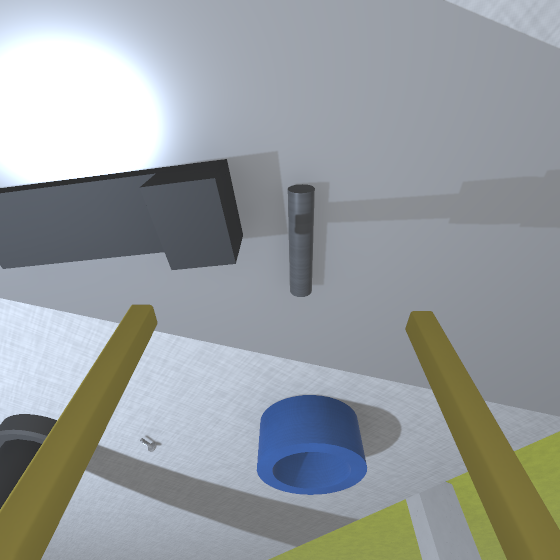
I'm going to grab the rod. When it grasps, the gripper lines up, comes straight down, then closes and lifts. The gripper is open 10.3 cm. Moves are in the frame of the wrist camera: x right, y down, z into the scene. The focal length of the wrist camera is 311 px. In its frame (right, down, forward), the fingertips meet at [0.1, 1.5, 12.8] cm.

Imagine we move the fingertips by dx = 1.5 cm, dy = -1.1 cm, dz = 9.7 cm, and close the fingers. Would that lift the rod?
Yes

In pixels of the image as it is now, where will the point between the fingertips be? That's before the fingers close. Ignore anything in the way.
[301, 286]

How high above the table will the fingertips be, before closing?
0.8 cm

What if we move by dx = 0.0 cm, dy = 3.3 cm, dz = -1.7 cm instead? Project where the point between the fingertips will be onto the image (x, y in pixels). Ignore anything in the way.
[281, 414]

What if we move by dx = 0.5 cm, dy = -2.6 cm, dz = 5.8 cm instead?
[289, 262]

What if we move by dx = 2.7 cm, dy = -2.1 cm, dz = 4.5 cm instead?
[328, 269]

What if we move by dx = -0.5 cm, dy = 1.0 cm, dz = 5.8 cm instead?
[272, 322]
